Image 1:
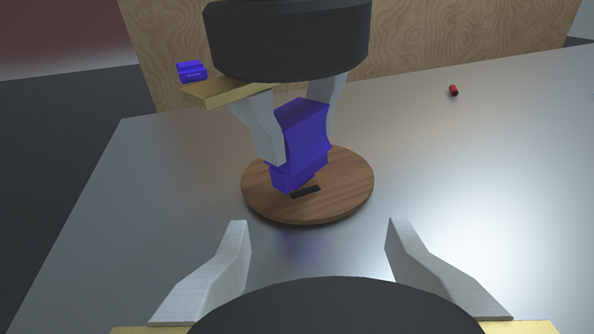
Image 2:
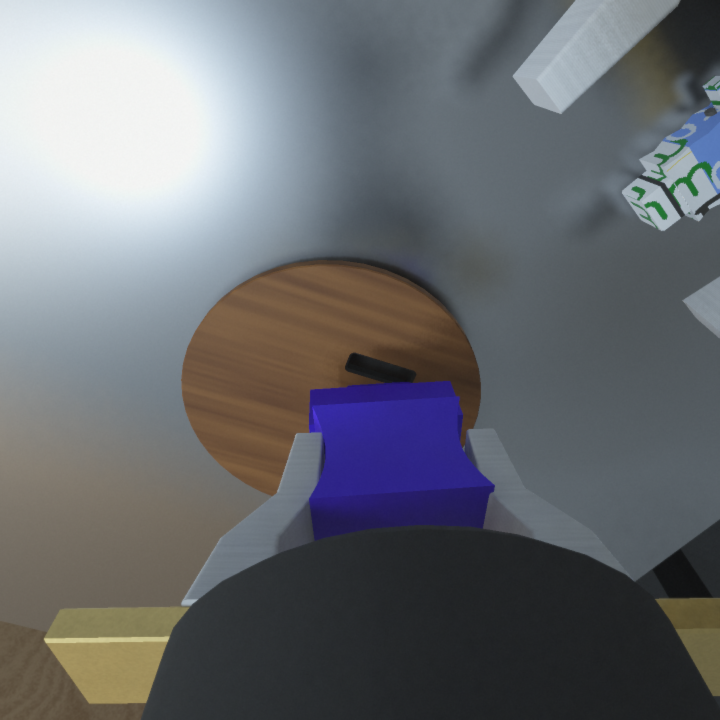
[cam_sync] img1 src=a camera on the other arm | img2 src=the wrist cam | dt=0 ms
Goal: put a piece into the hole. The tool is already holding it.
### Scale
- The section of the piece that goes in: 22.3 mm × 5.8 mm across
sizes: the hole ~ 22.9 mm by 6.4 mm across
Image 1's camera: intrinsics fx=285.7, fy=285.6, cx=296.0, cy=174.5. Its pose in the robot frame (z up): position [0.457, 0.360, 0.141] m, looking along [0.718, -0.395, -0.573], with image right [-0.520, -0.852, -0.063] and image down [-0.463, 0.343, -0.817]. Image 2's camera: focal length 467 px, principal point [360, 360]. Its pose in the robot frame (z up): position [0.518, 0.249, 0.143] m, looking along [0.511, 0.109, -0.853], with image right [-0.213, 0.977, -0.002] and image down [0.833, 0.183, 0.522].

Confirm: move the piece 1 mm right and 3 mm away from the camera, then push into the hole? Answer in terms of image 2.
No. That move goes the wrong way. Swing the piece's tail end 4° left, pivoting on its leading end. Turn it 22° clockwise, as seen from its tail end. Shift the piece 1 mm right and 3 mm toward the camera. Then push it straight in.
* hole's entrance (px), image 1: [305, 191]
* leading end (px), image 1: [302, 182]
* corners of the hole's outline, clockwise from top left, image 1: [289, 193], [316, 185], [320, 189], [292, 198]
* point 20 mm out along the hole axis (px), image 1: [303, 169]
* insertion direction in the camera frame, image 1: [0.06, 0.82, 0.57]
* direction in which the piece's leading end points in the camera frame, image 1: [0.13, 0.80, 0.59]
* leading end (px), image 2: [378, 390]
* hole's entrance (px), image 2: [380, 371]
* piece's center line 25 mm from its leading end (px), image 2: [386, 441]
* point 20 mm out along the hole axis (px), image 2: [383, 406]
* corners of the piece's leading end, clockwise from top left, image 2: [346, 385], [410, 381], [409, 394], [347, 398]
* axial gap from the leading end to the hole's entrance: 7 mm
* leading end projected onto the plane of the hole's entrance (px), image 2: [378, 378]
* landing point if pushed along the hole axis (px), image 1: [302, 189]
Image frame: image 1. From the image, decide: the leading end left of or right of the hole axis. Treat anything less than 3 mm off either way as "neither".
neither
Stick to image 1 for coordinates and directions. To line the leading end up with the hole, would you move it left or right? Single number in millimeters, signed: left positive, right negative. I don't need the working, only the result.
-1
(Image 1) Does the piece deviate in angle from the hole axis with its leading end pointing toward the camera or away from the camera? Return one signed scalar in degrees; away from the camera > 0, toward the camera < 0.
2
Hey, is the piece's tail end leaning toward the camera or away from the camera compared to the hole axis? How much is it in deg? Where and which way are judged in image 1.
toward, 2°
